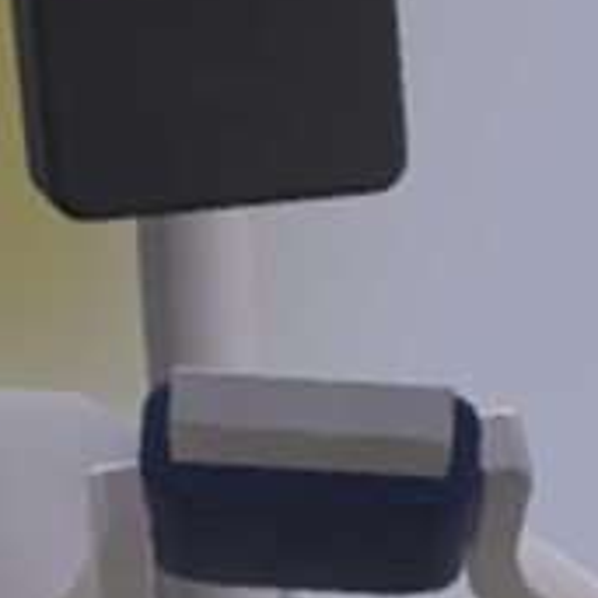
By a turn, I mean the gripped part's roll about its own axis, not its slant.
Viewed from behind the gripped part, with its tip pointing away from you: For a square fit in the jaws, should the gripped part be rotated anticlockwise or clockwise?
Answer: Clockwise
